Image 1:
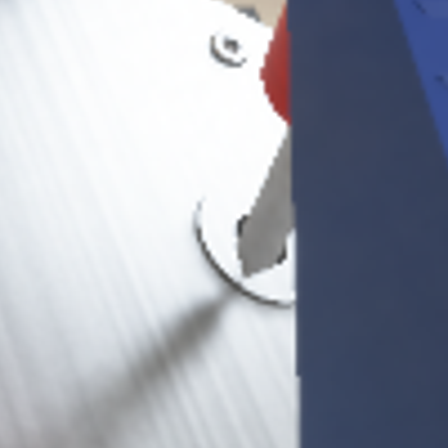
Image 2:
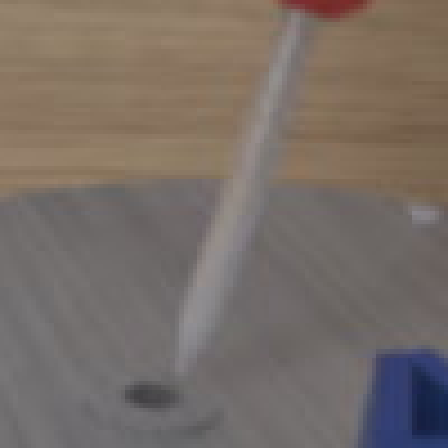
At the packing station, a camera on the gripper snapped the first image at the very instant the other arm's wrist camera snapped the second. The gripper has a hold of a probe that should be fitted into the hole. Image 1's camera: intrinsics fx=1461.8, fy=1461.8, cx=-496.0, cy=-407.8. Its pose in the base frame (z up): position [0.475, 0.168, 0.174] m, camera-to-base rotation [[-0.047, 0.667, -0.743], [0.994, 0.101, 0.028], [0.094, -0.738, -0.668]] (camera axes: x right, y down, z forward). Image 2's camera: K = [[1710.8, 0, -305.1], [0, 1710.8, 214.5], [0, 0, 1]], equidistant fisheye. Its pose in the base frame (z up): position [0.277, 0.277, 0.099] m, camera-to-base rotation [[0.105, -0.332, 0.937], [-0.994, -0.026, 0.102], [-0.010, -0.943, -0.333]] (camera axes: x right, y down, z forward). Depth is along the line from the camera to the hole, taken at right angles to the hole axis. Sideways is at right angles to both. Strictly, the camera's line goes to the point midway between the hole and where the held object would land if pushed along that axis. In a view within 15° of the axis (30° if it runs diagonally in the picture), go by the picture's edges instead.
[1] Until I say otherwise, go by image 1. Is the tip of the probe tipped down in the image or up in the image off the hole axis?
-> down
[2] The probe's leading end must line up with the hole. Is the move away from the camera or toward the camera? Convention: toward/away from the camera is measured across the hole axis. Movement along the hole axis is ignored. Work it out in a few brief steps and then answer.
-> Image 1: tip at (245, 275), hole at (261, 239)
Image 2: tip at (179, 375), hole at (152, 396)
Let g be the gap along the axis, d the offset away from image 1's camera, and s the offset downward in image 1
s ≈ 1.1 mm
In image 1 it looks -3.6 mm out along the axis: 0.62 g + 0.78 d = -3.6
In image 2 it looks 2.0 mm out along the axis: 0.91 g - 0.32 d + 0.28 s = 2.0
Solving: g = 0.2 mm, d = -4.8 mm
=> away
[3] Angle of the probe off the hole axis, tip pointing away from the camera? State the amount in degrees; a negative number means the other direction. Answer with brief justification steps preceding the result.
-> Tip at (245, 275)
10 mm back along its center line: (266, 229)
If it were straight, that would be at (292, 229)
The difference has a component of 16.3 px toward the camera
At about 8.44 px/mm, that's 16.3 / 8.44 = 1.9 mm
Its upper end leans asin(1.9 / 10) = 11° that way, so its tip points away from the camera
=> 11
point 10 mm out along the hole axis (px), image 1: (307, 192)
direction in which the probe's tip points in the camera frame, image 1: [0.14, 0.73, 0.67]
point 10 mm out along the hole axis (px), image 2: (163, 286)
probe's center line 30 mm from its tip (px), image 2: (291, 49)
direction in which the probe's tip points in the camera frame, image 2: [-0.22, 0.92, 0.33]
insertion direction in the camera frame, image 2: [0.01, 0.94, 0.33]
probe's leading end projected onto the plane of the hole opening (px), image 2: (179, 377)
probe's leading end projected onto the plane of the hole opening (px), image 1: (244, 276)
